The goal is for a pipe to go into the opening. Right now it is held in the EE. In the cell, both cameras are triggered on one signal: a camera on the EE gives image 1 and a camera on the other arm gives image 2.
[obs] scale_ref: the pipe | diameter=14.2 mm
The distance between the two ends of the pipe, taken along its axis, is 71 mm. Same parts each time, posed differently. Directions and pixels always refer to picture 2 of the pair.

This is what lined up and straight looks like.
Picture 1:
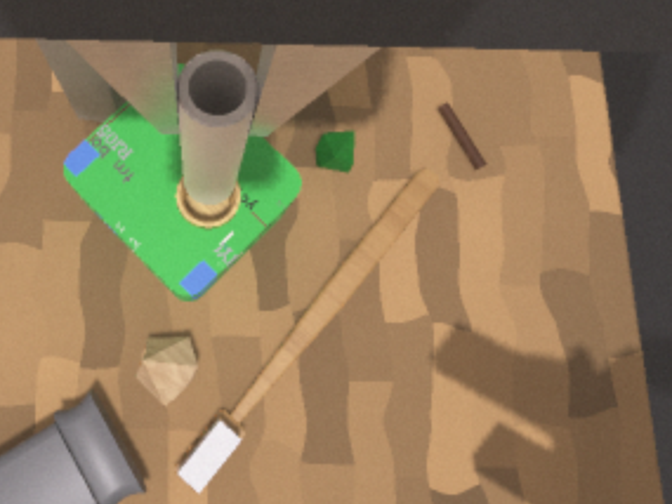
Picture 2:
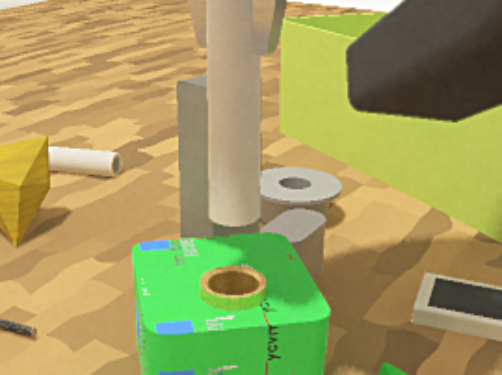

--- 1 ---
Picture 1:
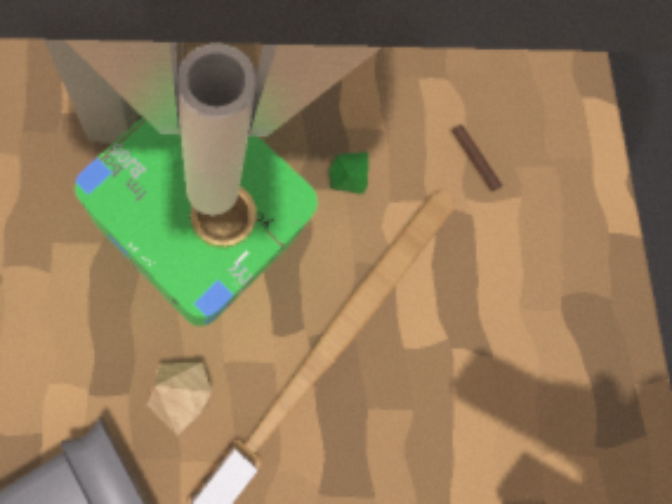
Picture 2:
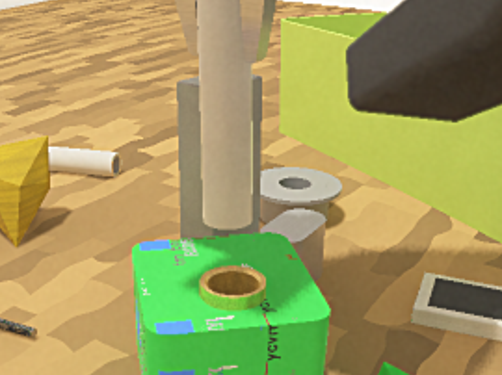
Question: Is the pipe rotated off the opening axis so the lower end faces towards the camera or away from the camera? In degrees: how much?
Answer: 0°
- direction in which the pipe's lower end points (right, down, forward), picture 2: [0.05, 0.89, 0.45]

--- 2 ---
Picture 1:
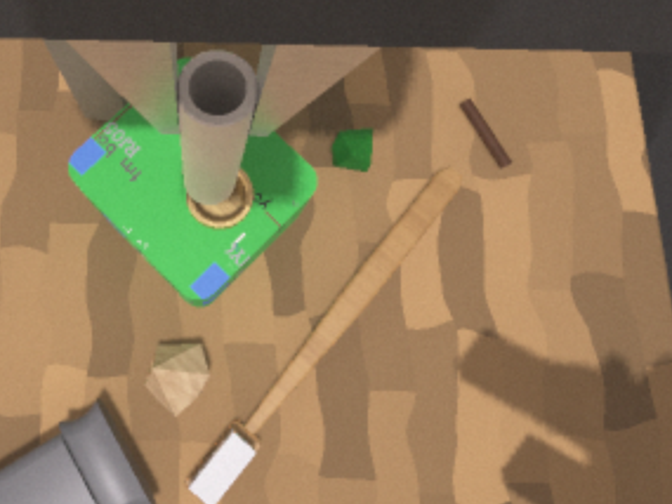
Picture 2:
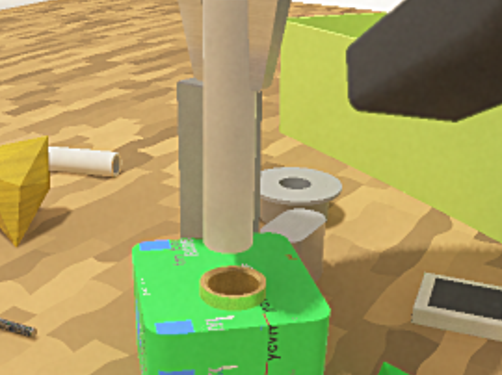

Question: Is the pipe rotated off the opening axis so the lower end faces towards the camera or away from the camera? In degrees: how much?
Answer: 2° away
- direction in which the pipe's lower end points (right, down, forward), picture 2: [0.03, 0.87, 0.49]
